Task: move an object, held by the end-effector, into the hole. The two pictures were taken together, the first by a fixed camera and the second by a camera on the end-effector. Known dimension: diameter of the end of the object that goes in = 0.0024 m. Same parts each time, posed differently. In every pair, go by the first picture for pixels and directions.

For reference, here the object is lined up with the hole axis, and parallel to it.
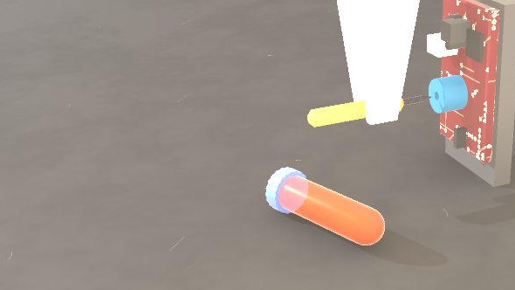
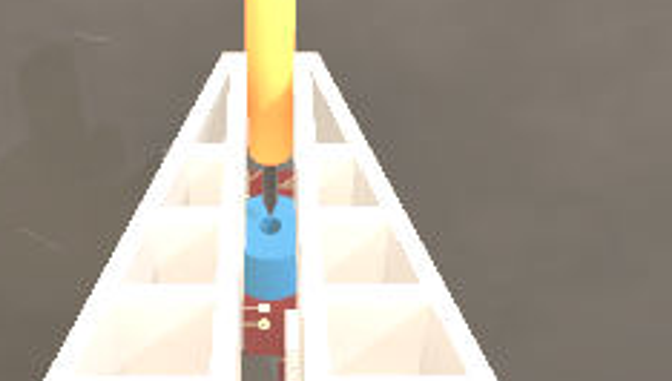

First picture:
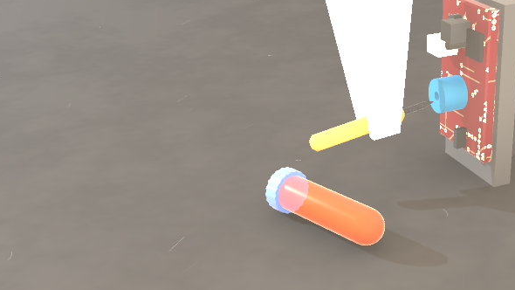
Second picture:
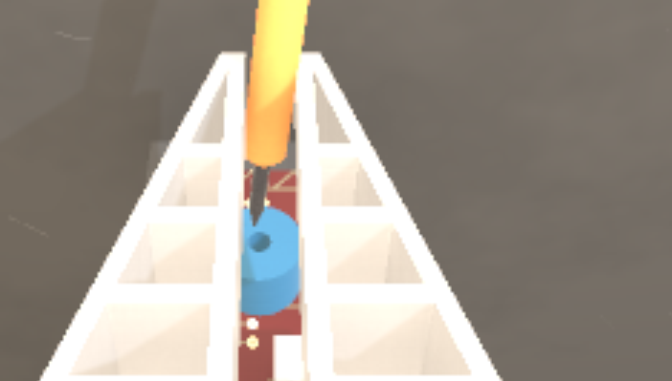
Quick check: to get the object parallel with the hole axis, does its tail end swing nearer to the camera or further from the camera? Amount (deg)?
10° nearer
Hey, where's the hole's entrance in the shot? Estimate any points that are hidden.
(436, 96)
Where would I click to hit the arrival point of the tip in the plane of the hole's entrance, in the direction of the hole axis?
(437, 100)
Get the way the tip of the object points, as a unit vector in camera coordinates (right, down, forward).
[0.93, -0.34, 0.13]

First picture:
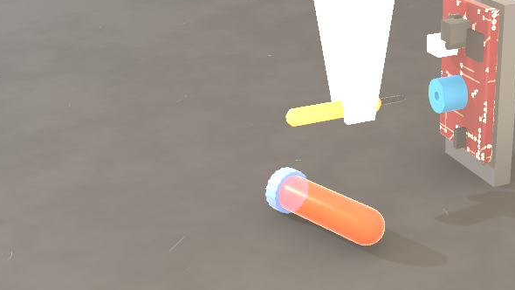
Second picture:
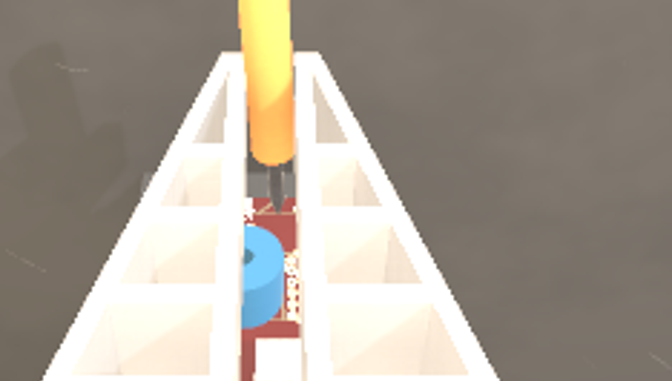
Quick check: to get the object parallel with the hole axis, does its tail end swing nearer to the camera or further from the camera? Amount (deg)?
3° further
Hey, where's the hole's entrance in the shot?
(436, 96)
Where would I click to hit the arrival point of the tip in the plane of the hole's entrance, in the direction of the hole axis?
(429, 93)
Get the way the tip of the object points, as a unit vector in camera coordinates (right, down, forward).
[0.90, -0.21, 0.37]

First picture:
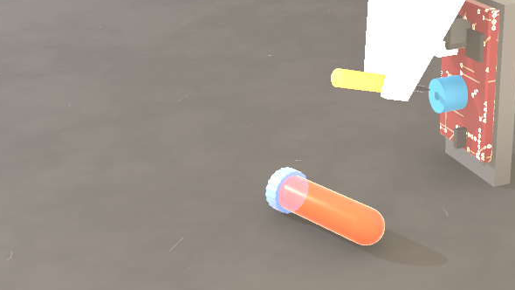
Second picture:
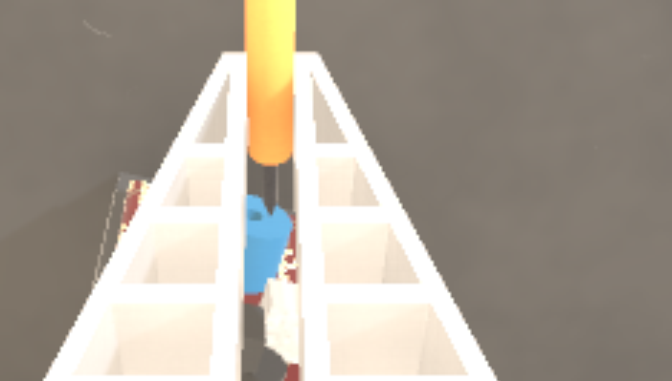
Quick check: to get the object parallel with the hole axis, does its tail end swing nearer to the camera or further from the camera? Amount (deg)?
23° further
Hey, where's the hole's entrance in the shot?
(436, 96)
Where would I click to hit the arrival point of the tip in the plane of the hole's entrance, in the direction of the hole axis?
(433, 89)
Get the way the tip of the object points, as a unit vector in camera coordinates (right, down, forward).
[0.74, -0.02, 0.68]
